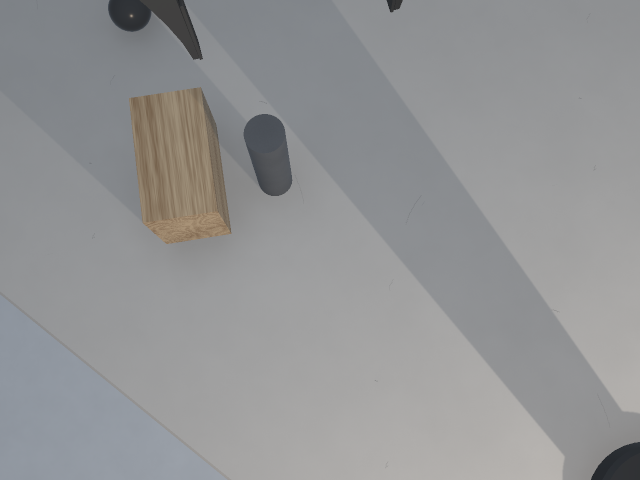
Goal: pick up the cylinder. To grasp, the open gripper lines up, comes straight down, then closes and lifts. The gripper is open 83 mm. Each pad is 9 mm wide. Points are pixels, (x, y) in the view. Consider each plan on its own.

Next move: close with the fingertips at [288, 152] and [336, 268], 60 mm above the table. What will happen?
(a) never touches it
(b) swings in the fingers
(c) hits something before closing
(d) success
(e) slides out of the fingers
c

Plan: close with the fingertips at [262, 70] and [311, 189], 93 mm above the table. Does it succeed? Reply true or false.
false

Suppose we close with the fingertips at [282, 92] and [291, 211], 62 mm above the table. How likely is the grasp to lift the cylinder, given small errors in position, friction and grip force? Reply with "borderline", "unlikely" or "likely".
borderline

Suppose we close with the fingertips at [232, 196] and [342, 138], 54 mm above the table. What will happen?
A finger catches its edge, and pushes it aside.

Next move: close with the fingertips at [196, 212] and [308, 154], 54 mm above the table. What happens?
A finger hits the block on the way in.

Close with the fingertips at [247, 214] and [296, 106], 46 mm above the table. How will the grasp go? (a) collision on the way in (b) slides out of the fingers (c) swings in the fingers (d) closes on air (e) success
e

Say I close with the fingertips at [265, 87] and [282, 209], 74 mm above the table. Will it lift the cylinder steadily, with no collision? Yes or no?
Yes
